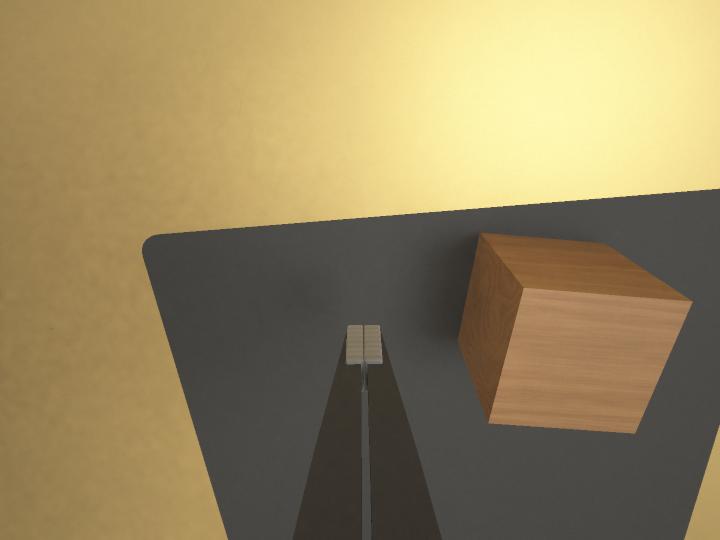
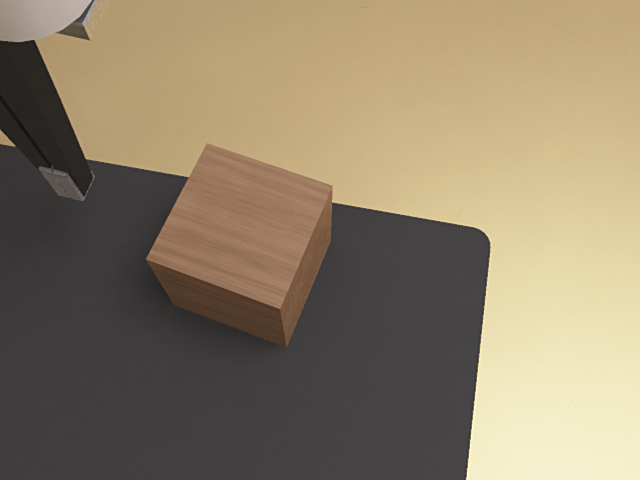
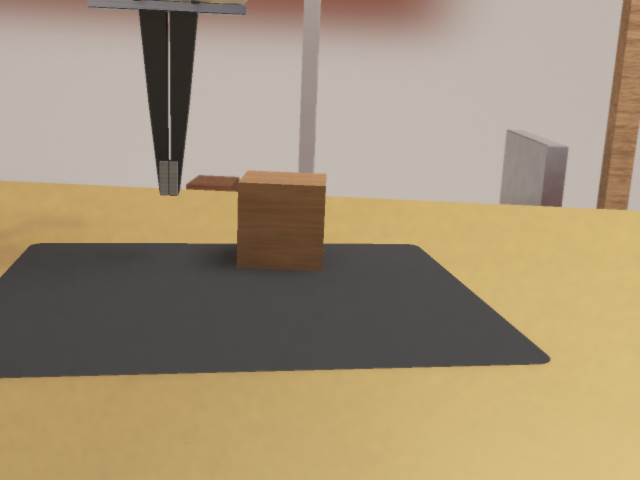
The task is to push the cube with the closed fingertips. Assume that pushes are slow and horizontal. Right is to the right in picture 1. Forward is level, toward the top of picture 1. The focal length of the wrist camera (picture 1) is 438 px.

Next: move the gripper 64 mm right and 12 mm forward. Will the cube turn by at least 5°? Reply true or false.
true

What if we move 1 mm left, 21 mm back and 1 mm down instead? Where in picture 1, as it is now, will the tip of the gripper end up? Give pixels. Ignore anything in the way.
(361, 384)
